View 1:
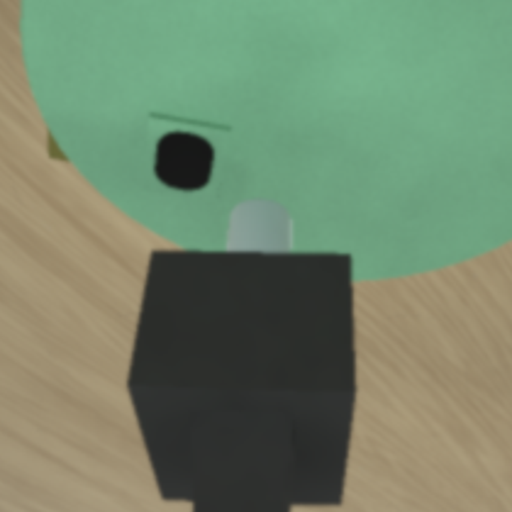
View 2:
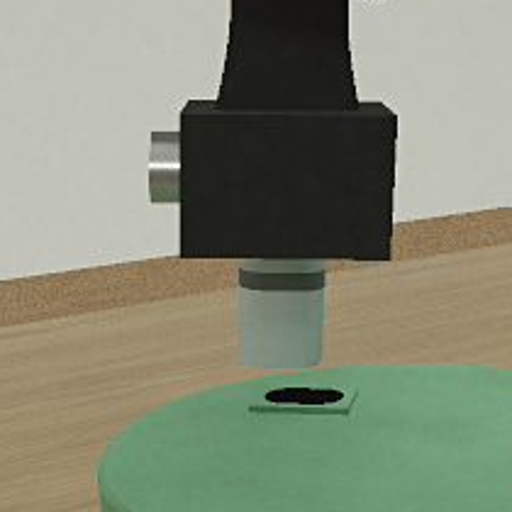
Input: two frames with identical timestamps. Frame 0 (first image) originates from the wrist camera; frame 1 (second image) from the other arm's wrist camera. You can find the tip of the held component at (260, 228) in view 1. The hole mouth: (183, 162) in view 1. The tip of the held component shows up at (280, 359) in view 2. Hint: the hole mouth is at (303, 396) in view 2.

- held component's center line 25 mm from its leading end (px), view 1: (253, 345)
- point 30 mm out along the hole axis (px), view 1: (156, 296)
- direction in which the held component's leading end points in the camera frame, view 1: [0.03, -0.69, 0.73]
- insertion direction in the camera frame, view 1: [0.06, -0.72, 0.69]
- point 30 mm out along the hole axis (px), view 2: (299, 239)
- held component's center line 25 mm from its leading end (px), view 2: (283, 219)
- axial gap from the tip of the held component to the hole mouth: 11.2 mm
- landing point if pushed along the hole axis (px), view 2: (282, 420)
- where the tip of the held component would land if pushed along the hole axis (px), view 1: (265, 182)

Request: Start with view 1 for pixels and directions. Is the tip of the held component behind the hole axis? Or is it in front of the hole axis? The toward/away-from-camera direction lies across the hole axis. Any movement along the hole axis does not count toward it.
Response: behind

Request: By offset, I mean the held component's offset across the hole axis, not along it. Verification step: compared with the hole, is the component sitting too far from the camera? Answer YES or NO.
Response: YES

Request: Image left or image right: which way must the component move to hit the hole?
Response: Image left

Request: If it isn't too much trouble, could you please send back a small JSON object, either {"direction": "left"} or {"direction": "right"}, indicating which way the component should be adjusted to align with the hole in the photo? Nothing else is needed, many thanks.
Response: {"direction": "left"}

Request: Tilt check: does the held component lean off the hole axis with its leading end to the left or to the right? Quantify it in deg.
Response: left, 1°

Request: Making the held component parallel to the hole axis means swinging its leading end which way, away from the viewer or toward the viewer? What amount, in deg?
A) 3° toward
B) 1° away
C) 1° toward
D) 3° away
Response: A

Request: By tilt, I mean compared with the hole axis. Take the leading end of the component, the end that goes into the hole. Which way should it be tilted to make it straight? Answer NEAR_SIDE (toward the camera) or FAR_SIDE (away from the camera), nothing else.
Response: NEAR_SIDE

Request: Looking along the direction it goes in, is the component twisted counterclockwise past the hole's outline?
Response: Yes.

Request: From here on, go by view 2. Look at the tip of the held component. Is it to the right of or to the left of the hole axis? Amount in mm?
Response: left, 4.2 mm

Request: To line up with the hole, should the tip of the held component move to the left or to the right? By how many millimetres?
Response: right, 4.2 mm
